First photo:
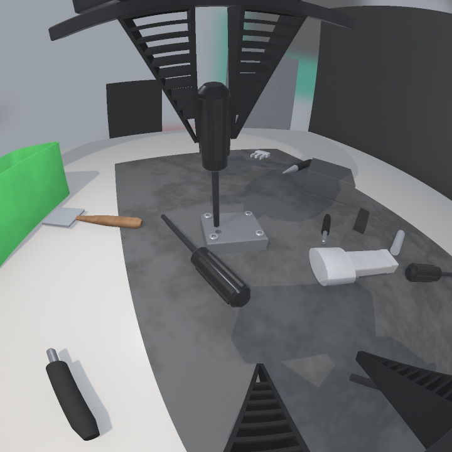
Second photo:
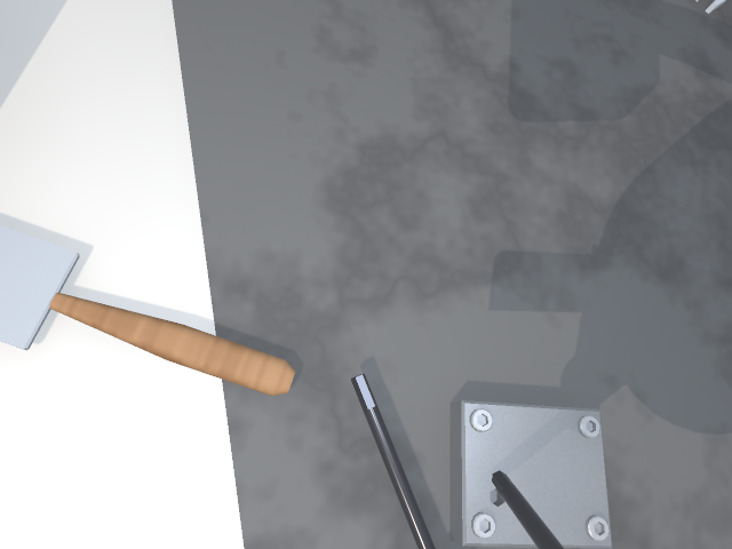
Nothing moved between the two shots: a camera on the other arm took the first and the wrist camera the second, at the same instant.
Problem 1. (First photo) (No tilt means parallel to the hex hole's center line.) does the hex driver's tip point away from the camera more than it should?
yes
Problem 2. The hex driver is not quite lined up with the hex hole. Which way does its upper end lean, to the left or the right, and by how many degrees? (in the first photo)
To the left, 2.7°
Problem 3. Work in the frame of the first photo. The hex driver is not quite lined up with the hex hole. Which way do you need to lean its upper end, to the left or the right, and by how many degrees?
To the right, 2.7°
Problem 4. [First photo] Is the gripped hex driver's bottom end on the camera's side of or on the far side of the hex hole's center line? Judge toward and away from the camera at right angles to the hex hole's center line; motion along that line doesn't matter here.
far side
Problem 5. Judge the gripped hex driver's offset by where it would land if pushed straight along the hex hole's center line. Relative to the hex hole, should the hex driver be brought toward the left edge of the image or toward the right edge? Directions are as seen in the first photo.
It should be brought toward the right edge.
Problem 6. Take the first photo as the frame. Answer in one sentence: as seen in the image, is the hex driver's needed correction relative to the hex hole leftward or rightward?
Its needed correction is rightward.
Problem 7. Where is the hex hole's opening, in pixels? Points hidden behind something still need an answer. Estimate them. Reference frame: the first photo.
(218, 231)
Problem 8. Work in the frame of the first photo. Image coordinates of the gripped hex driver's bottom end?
(216, 225)
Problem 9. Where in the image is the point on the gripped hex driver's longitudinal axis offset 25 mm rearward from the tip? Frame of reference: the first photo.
(215, 203)
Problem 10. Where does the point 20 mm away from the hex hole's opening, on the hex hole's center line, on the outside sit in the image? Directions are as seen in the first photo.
(219, 208)
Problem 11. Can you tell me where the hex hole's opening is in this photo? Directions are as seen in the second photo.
(497, 497)
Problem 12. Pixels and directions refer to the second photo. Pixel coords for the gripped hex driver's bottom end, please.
(498, 477)
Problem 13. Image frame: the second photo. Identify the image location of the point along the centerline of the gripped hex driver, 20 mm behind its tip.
(522, 509)
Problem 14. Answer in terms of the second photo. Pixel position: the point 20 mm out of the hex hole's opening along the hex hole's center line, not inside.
(531, 504)
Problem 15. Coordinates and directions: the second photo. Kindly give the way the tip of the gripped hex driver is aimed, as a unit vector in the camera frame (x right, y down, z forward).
[-0.05, -0.01, 1.00]
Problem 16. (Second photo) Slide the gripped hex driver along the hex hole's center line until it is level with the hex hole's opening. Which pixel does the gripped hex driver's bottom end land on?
(495, 477)
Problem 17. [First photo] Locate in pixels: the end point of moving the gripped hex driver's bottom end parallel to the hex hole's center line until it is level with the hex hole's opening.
(216, 227)
